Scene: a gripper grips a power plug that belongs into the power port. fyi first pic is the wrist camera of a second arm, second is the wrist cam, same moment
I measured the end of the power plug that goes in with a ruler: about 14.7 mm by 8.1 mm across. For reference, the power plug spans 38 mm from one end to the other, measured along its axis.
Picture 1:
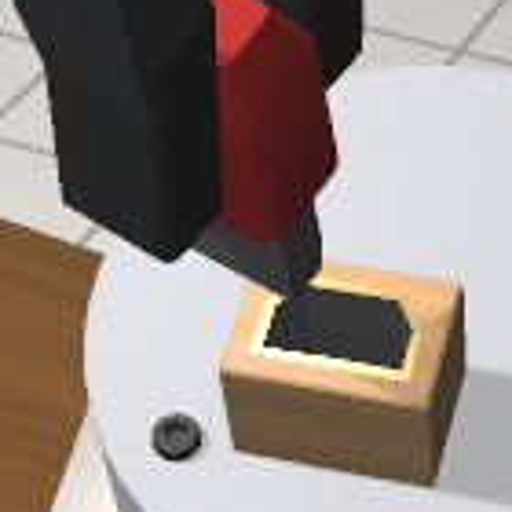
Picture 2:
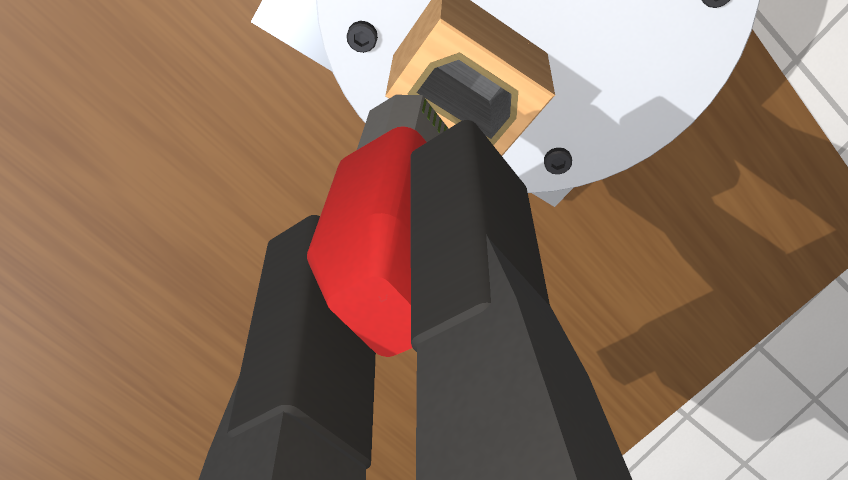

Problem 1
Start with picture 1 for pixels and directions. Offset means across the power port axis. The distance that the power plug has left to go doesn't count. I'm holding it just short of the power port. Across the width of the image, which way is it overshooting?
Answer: To the left.
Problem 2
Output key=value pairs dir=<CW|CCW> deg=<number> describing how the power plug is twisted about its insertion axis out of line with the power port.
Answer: dir=CW deg=20
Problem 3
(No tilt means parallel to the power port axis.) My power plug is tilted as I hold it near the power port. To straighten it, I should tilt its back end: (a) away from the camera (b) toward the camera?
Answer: a
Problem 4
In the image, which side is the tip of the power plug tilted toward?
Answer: Right
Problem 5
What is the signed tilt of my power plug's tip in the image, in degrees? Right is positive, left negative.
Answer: 3°
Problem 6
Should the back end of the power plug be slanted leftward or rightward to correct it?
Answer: It should be slanted rightward.
